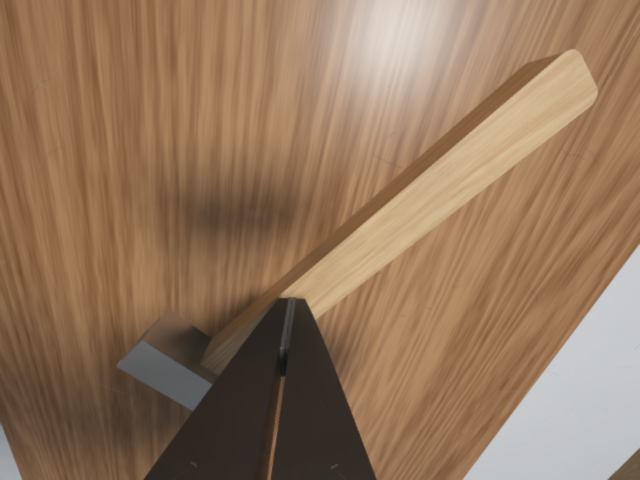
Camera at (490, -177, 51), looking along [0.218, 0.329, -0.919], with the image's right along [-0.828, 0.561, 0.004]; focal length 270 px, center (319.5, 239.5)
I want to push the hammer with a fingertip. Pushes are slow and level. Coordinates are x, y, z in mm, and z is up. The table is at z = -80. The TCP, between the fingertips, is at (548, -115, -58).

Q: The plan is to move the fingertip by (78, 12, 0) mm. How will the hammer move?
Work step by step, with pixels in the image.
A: The push goes from (292, 309) to (194, 386).
In the image, it goes mostly left.
The center of mass is at (218, 360). Projected to the push's height, it's at (212, 373).
The push's line passes through the center of mass.
Pushing left, through the center of mass, slides it with almost no turn.
Answer: It slides along with almost no turn.

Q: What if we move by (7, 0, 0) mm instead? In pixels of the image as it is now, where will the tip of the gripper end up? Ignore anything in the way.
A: (280, 316)
